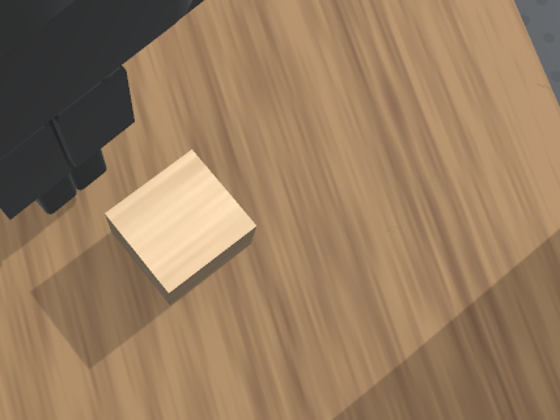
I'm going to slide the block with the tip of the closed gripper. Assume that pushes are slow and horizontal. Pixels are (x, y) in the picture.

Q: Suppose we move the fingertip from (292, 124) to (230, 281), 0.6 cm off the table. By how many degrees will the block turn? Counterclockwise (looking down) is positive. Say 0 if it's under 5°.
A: -42
